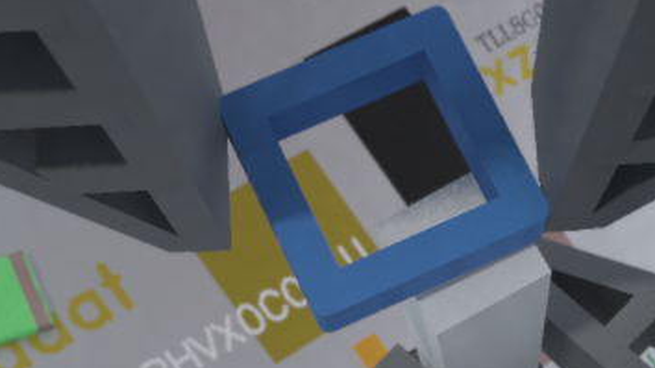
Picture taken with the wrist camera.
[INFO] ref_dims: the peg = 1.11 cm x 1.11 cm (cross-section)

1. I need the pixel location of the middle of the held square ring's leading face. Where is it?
(384, 181)

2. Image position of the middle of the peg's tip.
(462, 248)

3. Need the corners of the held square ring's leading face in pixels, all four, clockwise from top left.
(222, 126), (441, 33), (547, 237), (323, 337)

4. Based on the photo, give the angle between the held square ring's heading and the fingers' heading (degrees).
0 deg

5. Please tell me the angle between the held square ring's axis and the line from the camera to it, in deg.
25 deg

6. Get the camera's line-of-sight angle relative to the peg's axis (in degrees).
19 deg

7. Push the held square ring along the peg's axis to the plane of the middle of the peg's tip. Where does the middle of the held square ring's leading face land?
(385, 187)

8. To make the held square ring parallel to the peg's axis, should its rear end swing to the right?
no

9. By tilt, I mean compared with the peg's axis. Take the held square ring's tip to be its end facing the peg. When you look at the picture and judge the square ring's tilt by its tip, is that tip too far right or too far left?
The tip is too far left.

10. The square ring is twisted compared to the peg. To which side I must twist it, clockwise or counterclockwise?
Counterclockwise

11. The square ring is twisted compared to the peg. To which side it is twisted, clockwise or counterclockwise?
Clockwise

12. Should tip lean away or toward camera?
away

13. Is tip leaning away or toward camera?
toward

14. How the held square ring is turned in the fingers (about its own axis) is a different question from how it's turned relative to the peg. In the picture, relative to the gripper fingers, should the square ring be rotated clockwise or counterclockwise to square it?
It should be rotated clockwise.

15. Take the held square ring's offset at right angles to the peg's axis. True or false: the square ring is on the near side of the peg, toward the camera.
False

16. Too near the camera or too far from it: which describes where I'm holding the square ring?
Too far from it.
